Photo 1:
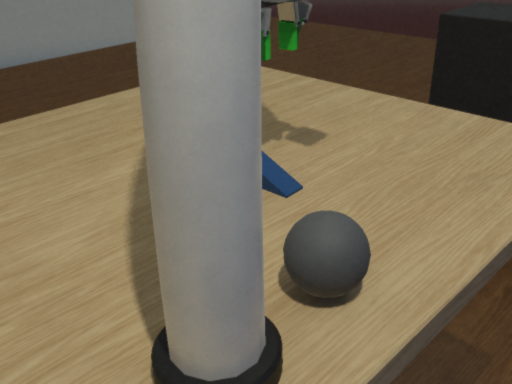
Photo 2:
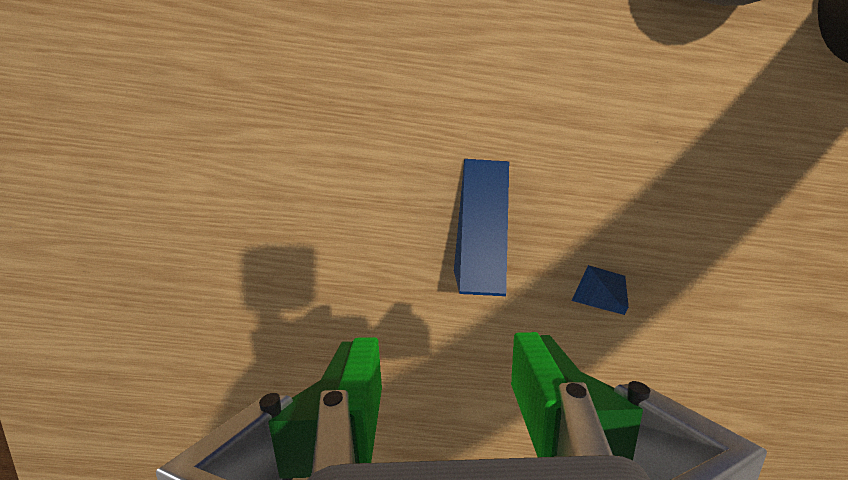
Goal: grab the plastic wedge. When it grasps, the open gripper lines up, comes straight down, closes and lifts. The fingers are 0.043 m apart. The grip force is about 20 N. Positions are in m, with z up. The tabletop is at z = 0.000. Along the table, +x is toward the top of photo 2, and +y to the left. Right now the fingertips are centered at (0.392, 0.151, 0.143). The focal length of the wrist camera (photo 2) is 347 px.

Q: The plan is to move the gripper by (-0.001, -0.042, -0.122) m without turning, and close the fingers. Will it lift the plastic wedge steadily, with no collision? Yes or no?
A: No

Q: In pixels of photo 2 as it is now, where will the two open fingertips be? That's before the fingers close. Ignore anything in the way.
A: (462, 246) and (527, 244)

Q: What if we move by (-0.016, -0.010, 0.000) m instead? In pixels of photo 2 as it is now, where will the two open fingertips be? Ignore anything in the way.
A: (410, 403) and (536, 399)

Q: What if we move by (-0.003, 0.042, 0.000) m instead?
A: (251, 374) and (383, 369)

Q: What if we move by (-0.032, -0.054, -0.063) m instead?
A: (497, 338) and (578, 336)

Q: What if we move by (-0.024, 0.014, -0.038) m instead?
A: (360, 354) and (455, 351)
